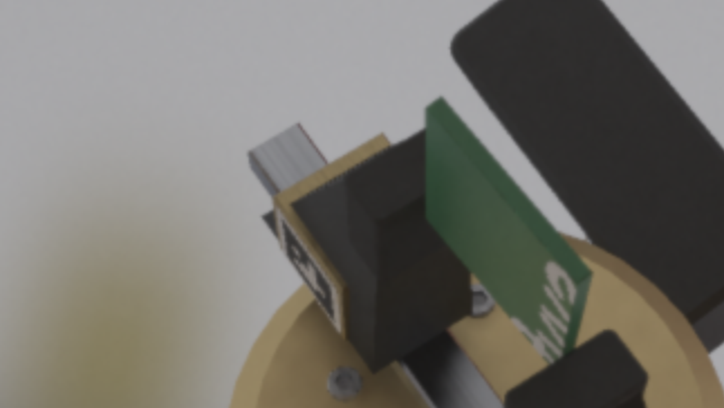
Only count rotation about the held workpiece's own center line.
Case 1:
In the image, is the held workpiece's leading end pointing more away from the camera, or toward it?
Toward
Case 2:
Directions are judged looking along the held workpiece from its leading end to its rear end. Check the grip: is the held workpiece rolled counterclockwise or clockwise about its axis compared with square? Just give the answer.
Counterclockwise
